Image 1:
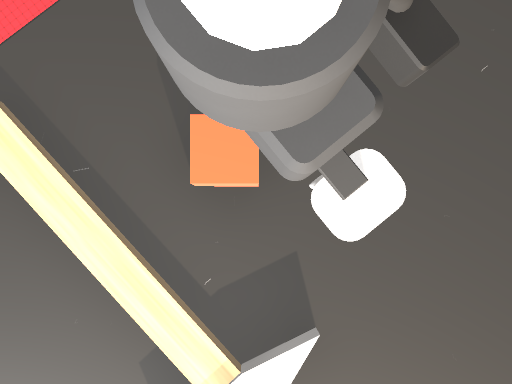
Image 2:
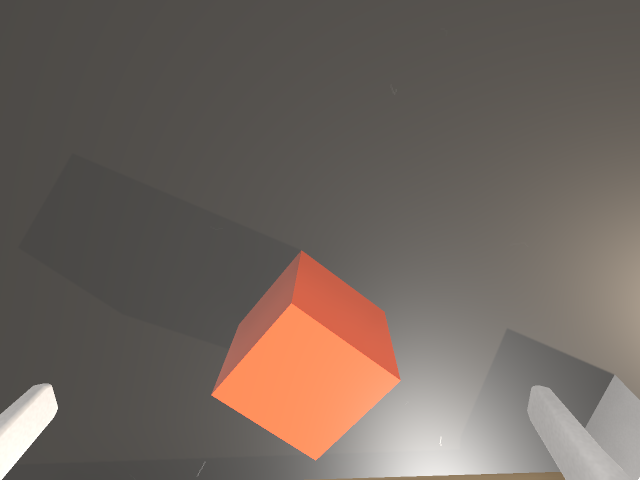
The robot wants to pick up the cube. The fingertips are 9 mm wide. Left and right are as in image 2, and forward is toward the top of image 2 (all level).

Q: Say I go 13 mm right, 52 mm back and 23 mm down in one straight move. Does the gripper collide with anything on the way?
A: No.
